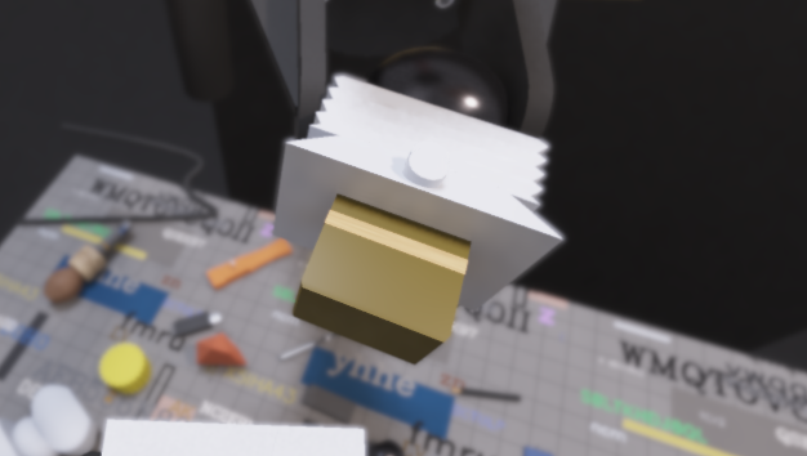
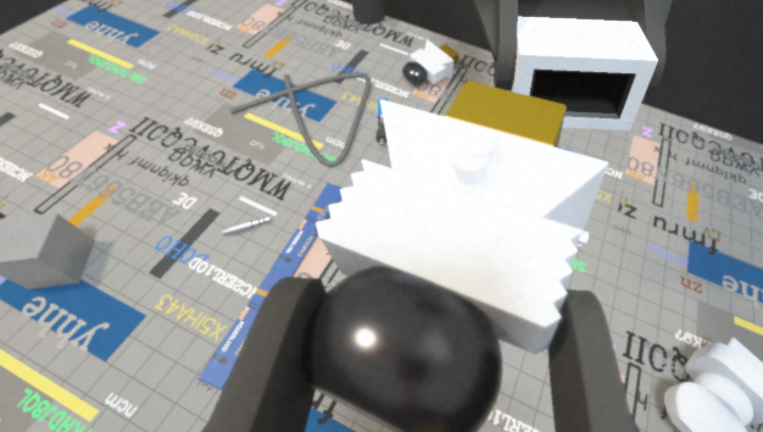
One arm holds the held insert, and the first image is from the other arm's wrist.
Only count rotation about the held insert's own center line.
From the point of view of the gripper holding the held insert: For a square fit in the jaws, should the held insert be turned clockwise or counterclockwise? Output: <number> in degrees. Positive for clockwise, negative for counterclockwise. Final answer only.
+3
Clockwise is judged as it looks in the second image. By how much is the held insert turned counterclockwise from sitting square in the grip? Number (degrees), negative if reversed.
+3
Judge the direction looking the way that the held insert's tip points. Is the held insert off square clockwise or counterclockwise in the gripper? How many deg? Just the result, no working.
Counterclockwise, 3°
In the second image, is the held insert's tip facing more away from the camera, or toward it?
Away
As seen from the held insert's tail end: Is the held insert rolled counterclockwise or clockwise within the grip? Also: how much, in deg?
Counterclockwise, 3°
